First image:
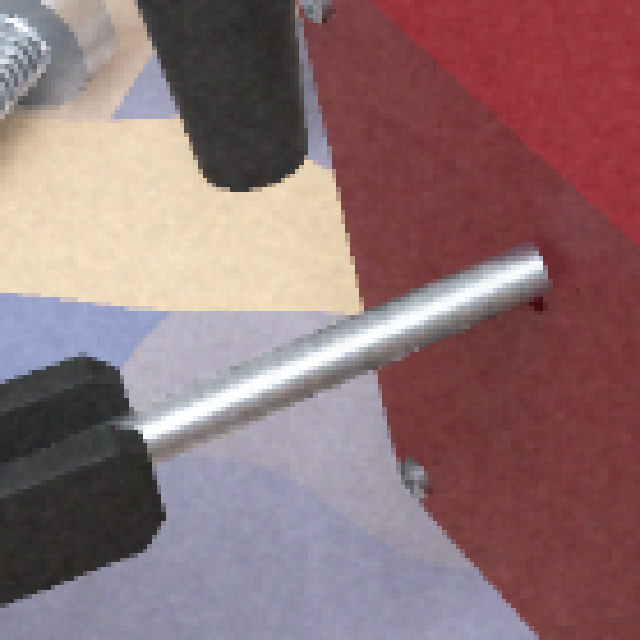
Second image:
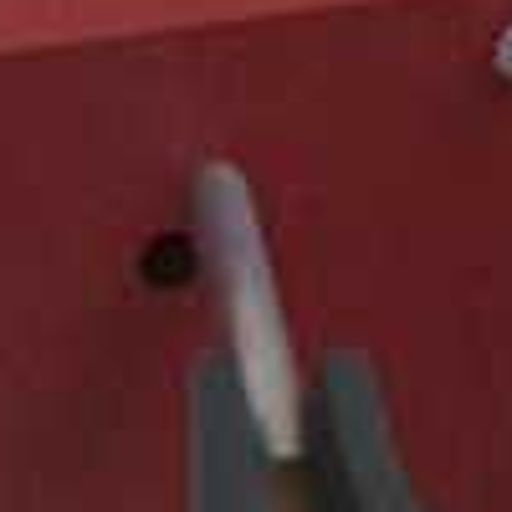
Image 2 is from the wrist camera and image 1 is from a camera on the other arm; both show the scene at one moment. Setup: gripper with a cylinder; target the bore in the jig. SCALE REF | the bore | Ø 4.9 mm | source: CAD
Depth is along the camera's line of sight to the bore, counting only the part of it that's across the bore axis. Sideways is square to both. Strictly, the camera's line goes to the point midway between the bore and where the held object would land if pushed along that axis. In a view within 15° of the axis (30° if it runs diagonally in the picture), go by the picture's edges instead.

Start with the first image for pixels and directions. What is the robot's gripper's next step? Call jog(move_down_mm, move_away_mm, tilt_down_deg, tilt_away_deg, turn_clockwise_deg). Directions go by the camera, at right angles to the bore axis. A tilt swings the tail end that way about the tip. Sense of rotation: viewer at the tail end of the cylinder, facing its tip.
jog(1.0, 6.1, 6, -9, 0)
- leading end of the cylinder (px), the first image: [539, 266]
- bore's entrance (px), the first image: [528, 286]
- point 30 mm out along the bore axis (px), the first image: [186, 477]
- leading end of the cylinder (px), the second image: [215, 192]
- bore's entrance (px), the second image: [169, 261]
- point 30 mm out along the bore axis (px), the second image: [297, 451]
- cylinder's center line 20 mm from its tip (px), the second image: [247, 325]
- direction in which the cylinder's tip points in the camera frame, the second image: [-0.03, -0.40, 0.91]
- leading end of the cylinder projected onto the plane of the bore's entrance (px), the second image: [213, 189]
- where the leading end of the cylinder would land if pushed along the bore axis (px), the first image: [544, 263]
